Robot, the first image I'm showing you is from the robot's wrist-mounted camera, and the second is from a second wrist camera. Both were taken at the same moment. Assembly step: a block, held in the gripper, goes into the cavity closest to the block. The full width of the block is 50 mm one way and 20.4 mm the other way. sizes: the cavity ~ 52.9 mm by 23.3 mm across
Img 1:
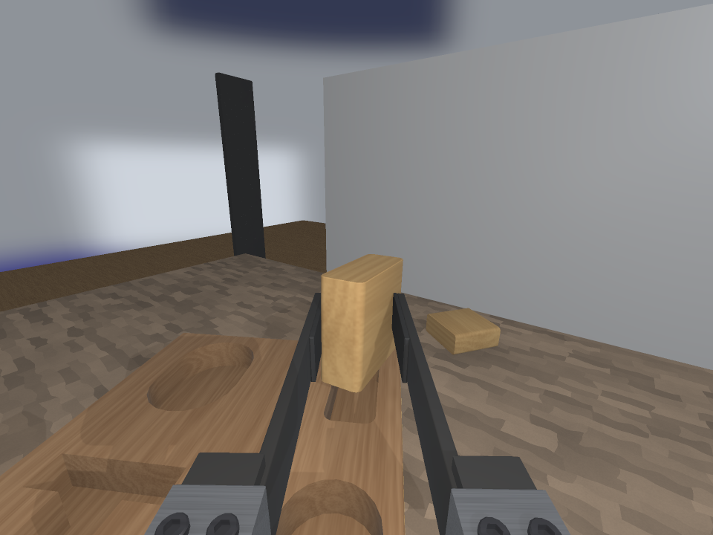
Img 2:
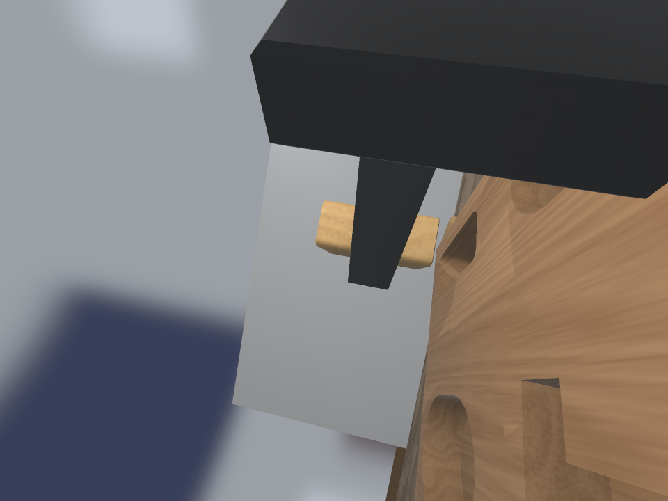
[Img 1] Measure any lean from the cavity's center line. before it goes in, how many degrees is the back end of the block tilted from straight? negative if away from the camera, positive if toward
-2°
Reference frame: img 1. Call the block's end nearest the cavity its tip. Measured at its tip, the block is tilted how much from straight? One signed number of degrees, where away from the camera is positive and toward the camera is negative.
-2°
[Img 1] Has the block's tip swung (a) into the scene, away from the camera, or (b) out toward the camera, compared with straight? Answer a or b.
b
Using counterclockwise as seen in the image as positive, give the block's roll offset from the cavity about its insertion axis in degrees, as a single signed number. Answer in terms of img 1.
-20
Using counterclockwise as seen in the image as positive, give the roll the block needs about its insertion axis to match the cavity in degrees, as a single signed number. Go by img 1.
20
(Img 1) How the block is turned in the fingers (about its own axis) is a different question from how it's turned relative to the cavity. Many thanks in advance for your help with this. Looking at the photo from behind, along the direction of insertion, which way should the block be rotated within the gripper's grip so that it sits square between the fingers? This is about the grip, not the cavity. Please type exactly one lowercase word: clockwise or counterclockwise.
counterclockwise
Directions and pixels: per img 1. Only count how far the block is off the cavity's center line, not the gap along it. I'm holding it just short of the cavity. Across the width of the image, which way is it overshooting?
To the right.
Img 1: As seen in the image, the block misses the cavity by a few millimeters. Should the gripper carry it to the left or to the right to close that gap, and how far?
To the left, 3.7 mm
